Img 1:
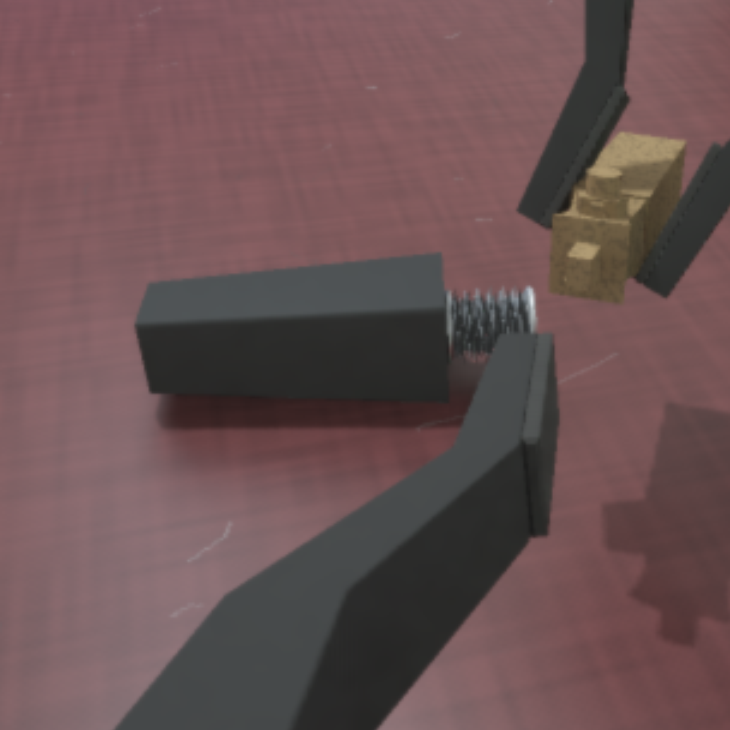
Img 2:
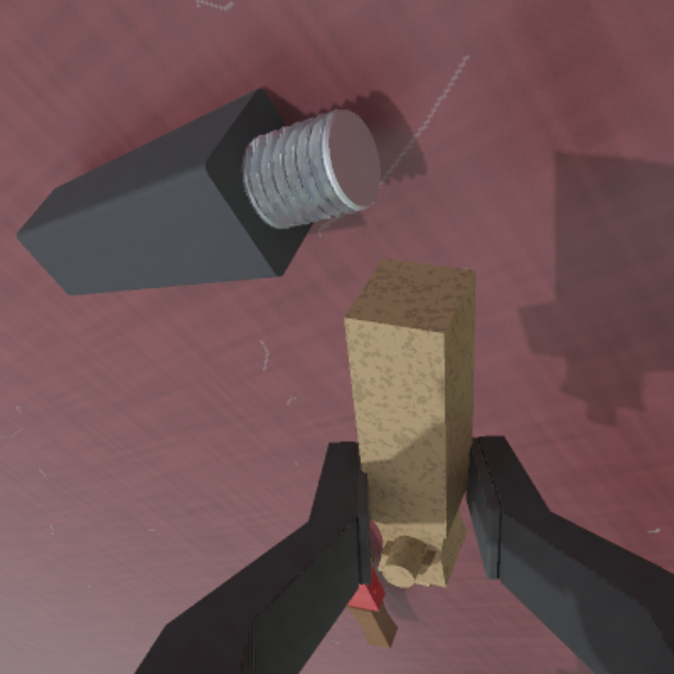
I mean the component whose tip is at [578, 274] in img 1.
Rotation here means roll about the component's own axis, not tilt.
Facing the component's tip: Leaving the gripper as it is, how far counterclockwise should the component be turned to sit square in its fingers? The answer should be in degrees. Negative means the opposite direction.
-22
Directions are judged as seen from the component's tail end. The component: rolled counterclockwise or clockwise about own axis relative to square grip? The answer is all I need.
clockwise
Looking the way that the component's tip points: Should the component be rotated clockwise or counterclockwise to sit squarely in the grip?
counterclockwise
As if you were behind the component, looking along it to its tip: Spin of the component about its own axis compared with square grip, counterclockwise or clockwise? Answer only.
clockwise
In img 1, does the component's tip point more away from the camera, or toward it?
toward
